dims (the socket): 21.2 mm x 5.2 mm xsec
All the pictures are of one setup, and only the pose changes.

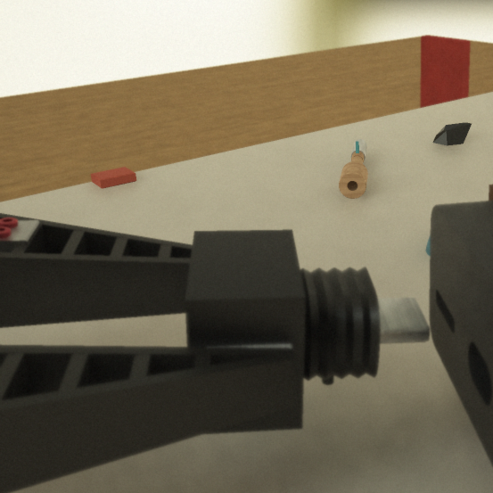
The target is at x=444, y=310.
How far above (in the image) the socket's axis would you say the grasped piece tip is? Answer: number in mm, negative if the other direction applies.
-1.6
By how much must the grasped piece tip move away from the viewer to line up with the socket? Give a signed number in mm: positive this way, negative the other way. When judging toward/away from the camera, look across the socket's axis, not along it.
3.1
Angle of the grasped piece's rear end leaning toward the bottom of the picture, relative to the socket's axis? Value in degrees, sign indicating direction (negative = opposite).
-3
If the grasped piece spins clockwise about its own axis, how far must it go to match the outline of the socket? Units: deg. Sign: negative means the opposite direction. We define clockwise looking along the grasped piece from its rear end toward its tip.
0
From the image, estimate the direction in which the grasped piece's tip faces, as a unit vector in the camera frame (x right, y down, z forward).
[0.99, -0.01, 0.16]
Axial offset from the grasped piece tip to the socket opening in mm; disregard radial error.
7.9 mm

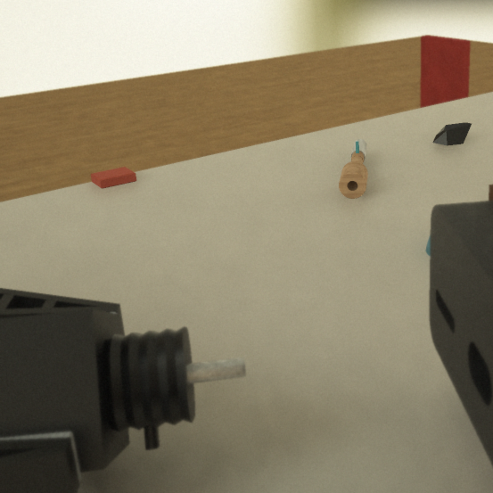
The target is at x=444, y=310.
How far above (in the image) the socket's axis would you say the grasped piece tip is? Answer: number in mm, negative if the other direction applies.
-10.2
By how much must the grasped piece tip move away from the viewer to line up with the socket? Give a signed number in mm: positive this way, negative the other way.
0.2
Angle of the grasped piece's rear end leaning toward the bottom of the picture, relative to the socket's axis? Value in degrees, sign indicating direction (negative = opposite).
1
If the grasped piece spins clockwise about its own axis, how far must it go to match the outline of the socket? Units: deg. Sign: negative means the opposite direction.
30
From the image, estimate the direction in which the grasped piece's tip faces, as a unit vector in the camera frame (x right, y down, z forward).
[0.98, -0.09, 0.17]
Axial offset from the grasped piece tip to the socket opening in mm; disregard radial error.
59.2 mm

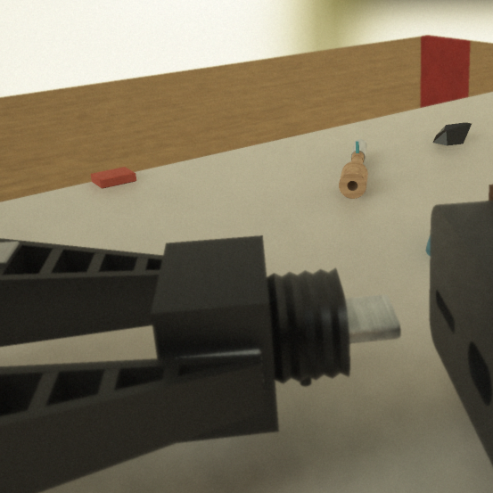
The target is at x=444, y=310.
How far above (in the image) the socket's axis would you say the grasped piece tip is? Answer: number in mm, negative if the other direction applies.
0.0
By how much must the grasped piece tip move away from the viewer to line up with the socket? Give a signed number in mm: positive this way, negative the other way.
0.0
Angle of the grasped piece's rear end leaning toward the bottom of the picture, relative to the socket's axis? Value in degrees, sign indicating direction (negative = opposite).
0
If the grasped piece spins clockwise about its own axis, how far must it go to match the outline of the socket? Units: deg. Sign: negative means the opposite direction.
0
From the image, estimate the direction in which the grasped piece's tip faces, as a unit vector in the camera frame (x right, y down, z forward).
[0.99, -0.08, 0.13]
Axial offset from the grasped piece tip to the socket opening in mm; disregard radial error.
15.4 mm

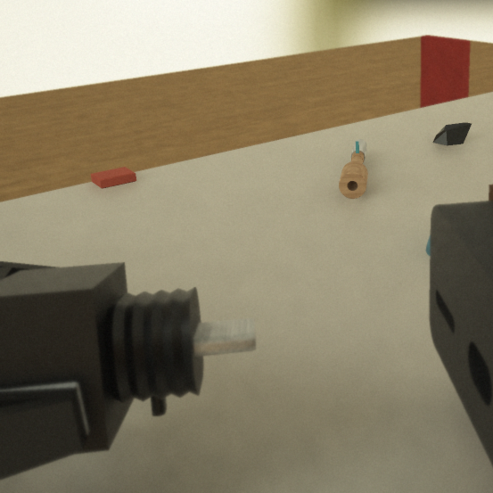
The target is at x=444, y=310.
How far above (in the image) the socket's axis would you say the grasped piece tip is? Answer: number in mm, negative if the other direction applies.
-1.3
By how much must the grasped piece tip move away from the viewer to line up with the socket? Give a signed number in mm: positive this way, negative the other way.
12.1
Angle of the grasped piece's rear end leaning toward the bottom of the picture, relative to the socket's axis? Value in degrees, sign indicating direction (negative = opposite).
0
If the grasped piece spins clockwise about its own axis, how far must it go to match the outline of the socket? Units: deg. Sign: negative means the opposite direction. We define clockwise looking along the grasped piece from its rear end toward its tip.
16
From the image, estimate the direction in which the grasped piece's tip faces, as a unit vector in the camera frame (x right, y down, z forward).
[0.99, -0.08, 0.13]
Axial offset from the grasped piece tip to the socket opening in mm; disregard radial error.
55.5 mm
